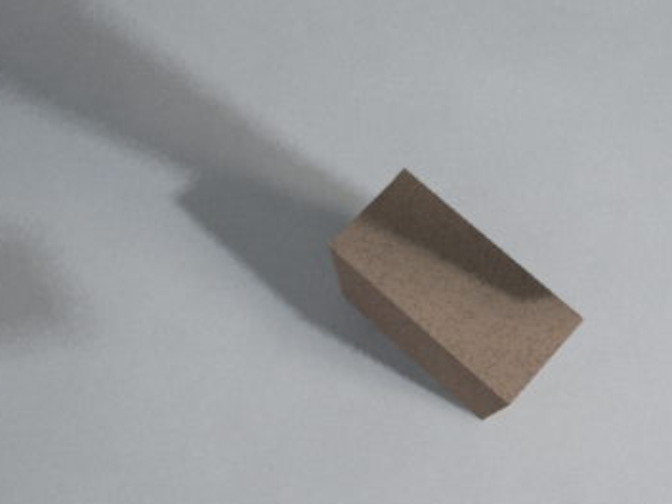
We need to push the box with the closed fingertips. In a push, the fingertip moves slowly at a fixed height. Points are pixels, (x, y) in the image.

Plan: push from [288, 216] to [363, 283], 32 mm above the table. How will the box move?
It slides, and turns counterclockwise by about 5° (seen from above).
